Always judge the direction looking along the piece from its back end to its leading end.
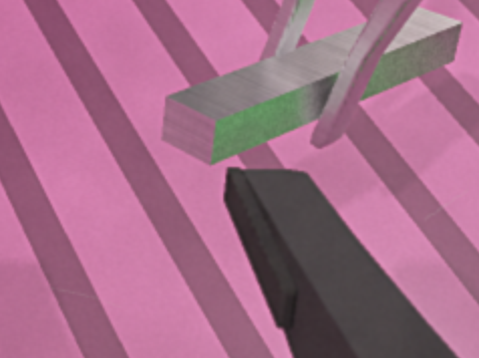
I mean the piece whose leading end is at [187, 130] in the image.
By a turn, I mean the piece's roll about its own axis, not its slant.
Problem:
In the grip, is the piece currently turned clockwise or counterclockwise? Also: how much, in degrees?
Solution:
Clockwise, 14°
